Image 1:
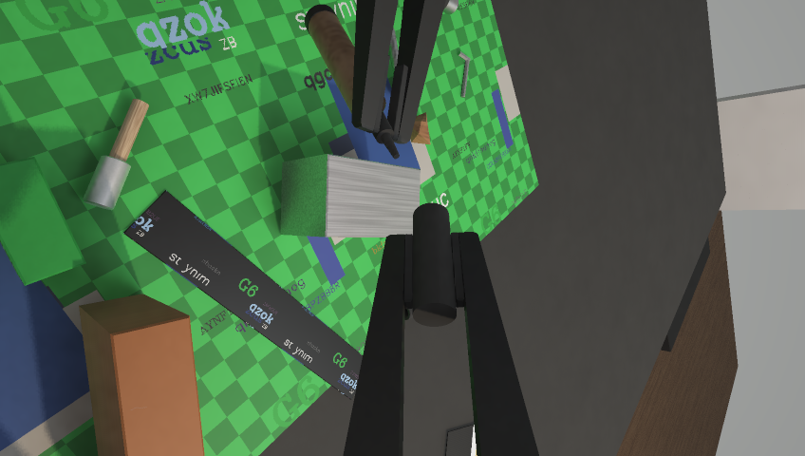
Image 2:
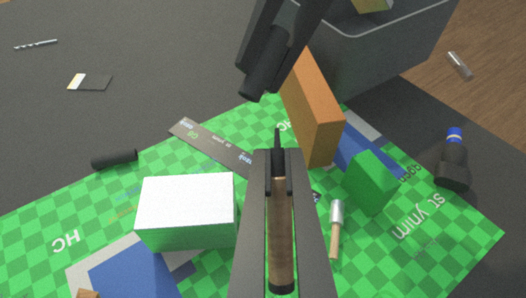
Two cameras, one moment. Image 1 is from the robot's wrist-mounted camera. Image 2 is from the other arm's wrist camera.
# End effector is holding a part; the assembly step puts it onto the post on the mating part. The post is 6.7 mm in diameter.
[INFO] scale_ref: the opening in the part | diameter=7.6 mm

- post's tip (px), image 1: [396, 156]
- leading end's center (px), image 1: [431, 215]
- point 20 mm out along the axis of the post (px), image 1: [425, 207]
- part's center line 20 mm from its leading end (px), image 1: [432, 266]
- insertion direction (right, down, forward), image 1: [-0.40, -0.78, 0.48]
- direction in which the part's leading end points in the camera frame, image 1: [0.02, -0.73, 0.69]
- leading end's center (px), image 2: [248, 97]
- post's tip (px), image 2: [276, 128]
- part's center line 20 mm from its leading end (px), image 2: [265, 60]
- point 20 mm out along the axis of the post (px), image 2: [275, 83]
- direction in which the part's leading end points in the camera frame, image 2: [-0.42, 0.90, -0.09]
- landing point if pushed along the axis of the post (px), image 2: [249, 129]
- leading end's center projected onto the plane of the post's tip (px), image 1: [411, 179]
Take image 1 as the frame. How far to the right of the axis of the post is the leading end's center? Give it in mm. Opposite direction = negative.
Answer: 0
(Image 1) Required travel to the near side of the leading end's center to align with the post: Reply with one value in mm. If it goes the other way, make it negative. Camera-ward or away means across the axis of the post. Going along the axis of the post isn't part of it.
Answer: +15
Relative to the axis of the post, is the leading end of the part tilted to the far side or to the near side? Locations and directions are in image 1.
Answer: far side
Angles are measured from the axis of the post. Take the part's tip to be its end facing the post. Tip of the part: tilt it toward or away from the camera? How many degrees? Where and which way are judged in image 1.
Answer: Toward, 20°
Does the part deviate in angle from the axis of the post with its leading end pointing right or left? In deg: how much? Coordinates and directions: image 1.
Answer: 19° right
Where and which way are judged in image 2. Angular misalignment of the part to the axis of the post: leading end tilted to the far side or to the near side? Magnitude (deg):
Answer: 7° to the near side
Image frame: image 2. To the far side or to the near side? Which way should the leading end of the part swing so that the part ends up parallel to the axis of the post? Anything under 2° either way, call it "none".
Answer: far side
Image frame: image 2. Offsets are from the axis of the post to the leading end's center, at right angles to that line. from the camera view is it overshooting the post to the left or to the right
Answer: to the left
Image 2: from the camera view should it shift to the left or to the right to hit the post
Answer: to the right
